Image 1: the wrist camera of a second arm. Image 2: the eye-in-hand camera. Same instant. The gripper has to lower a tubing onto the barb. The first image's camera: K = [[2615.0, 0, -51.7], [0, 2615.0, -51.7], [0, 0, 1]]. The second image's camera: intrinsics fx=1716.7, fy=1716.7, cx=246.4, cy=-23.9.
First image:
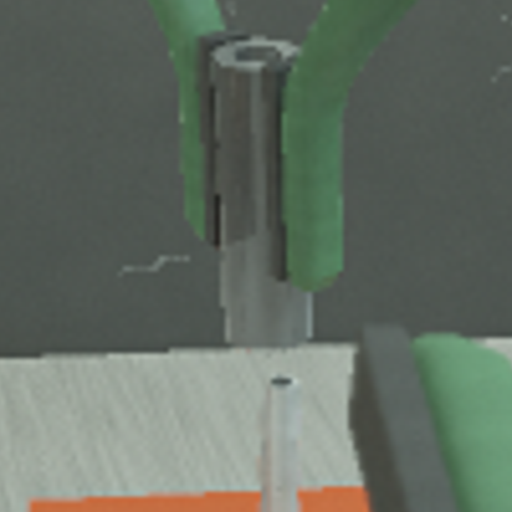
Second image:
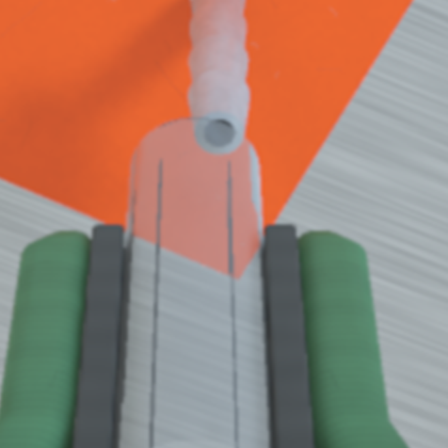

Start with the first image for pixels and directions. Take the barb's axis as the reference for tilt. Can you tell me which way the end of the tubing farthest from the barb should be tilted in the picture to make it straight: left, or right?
Right

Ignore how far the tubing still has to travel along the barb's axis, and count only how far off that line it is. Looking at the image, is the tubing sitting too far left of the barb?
Yes

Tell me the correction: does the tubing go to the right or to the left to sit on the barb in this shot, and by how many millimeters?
To the right, 1.3 millimeters

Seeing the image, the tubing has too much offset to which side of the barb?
The left

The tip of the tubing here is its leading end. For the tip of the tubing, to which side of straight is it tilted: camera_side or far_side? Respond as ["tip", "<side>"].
["tip", "far_side"]

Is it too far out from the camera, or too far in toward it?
Too far out from the camera, 1.3 mm.

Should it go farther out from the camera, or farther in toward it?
Farther in toward the camera, 1.3 mm.
